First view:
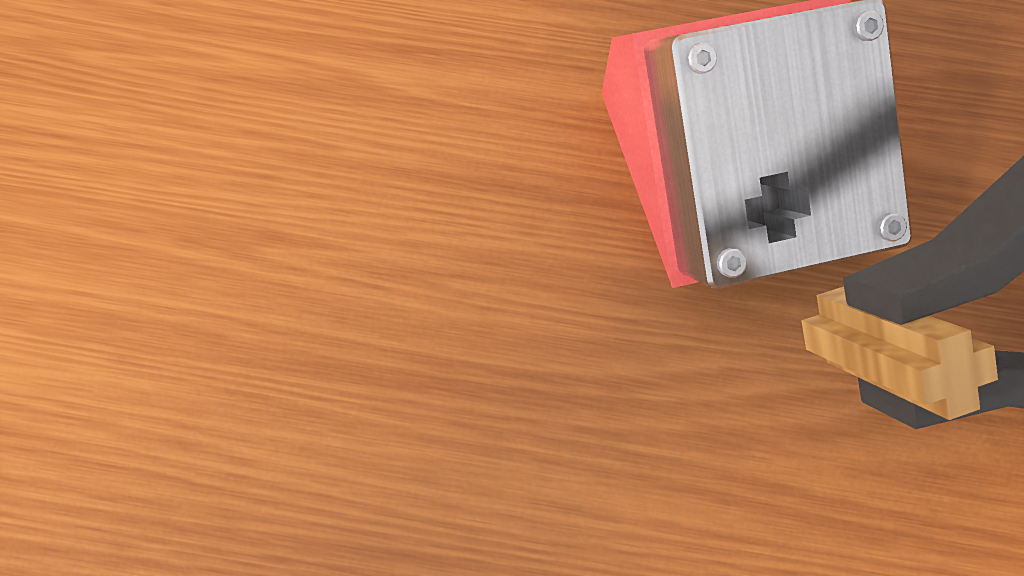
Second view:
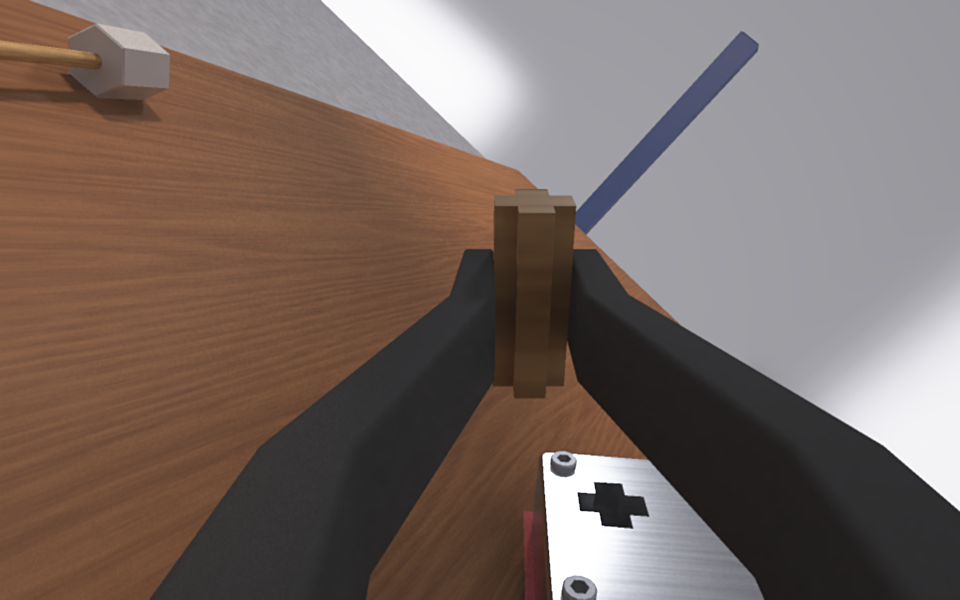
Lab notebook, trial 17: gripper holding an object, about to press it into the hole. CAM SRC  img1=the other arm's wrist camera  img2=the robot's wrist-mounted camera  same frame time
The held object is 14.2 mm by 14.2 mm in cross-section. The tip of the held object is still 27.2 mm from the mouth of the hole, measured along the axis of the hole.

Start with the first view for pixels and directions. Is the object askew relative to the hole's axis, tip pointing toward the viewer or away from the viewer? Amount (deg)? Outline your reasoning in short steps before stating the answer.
If it were straight, the object would be seen about 29° from end-on
It's seen about 35° from end-on
Its rear end leans 35 - 29 = 6° away from the viewer, so its tip points toward the viewer
Answer: toward, 6°

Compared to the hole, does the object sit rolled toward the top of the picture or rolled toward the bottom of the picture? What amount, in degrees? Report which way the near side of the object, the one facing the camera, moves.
down, 3°

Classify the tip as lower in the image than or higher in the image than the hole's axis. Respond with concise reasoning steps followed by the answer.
Tip at x=835, y=324, hole at x=778, y=207
Gap along the axis ≈ 27.2 mm
Pushed straight in, it lands at x=777, y=300
Its miss has a component of 88.3 px toward the bottom of the picture
Scale that way ≈ 4.59 px/mm
Offset = 88.3 / 4.59 = 19.2 mm
Answer: lower

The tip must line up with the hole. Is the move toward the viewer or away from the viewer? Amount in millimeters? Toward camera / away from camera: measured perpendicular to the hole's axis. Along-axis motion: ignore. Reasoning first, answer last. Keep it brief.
The first view: tip at x=835, y=324, hole at x=778, y=207
The second view: tip at x=527, y=378, hole at x=612, y=503
Let g be the gap along the axis, d the offset away from the first view's camera, and s the offset downward in the first view
s ≈ 19.2 mm
In the first view it looks 16.2 mm out along the axis: 0.42 g + 0.9 d - 0.08 s = 16.2
In the second view it looks 20.4 mm out along the axis: 0.79 g - 0.59 d + 0.16 s = 20.4
Solving: g = 27.2 mm, d = 7.0 mm
Answer: toward, 7.0 mm

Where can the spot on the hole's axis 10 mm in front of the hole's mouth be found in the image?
x=798, y=212

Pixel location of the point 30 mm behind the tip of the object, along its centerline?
x=931, y=363

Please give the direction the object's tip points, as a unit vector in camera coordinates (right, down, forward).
[-0.28, -0.19, 0.94]

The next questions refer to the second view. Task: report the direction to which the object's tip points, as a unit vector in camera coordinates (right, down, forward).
[0.00, 0.90, 0.44]

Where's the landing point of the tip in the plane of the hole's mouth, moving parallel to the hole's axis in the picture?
x=517, y=487

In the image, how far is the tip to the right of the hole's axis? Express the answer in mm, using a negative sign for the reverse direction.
-20.5

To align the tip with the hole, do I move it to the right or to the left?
right
